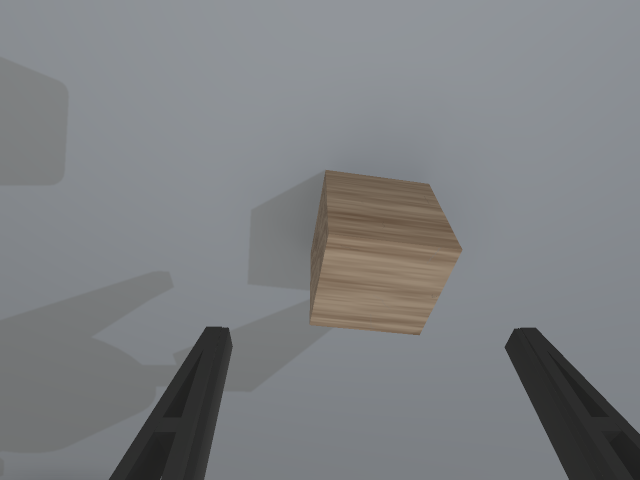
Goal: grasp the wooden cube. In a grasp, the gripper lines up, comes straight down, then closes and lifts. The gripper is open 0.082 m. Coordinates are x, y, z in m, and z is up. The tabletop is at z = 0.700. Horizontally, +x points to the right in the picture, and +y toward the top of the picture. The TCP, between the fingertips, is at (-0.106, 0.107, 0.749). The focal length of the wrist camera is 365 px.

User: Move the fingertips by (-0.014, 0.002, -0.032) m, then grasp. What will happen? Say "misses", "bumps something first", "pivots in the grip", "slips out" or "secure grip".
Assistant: secure grip
